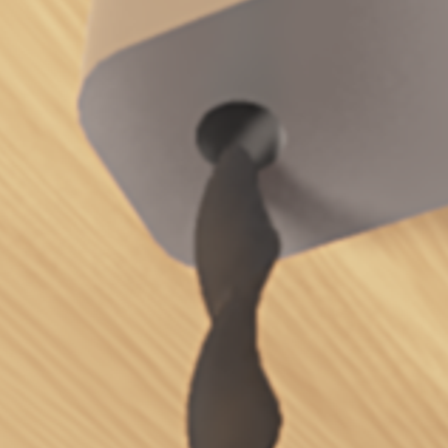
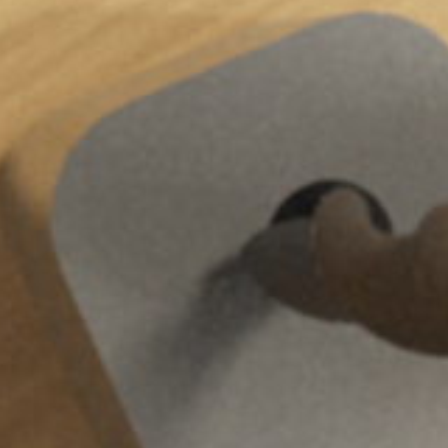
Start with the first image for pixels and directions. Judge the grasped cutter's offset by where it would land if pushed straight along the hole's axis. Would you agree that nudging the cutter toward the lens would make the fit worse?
No
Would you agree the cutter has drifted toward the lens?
No
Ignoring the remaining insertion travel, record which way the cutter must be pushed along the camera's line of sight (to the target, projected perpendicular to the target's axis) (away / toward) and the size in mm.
Toward, 3.3 mm
